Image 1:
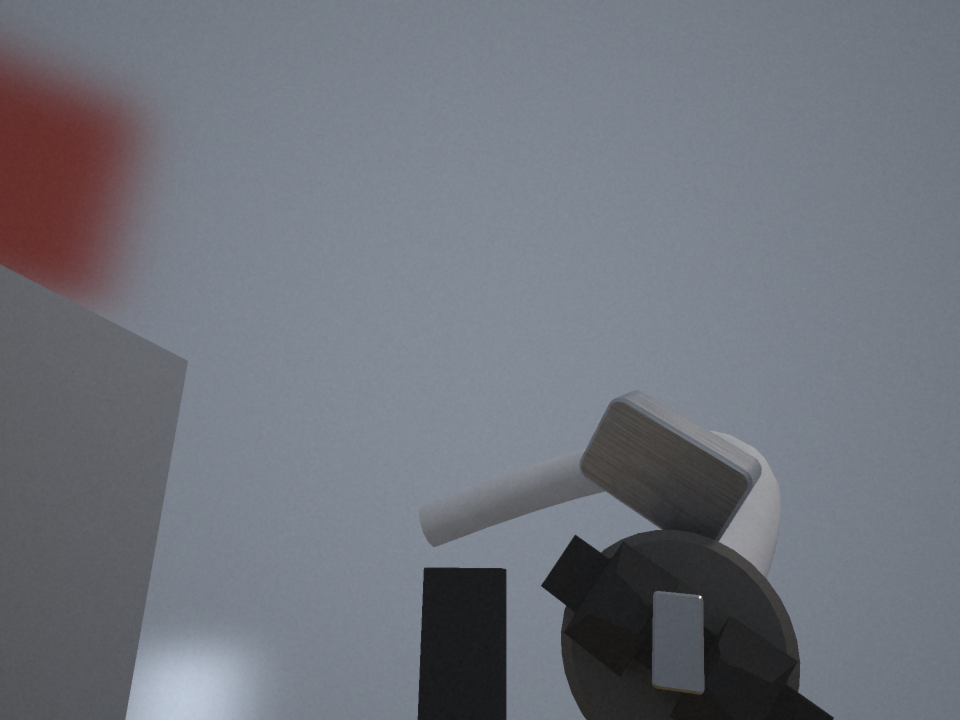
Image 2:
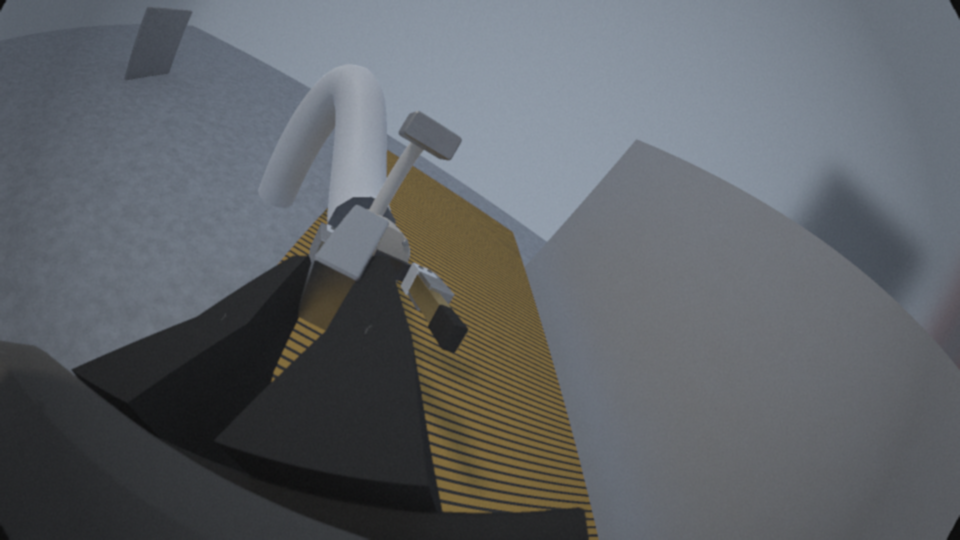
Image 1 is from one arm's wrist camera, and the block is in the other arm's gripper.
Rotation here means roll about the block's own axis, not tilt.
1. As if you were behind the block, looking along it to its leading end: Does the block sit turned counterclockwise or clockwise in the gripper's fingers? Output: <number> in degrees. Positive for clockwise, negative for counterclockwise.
31

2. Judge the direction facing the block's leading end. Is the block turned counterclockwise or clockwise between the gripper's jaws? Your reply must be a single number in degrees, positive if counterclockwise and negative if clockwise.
31

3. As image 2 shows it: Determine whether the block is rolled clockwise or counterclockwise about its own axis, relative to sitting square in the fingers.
clockwise

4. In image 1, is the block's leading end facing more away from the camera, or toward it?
toward

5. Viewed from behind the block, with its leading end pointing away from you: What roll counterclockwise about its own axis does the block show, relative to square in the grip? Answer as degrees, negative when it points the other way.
-31
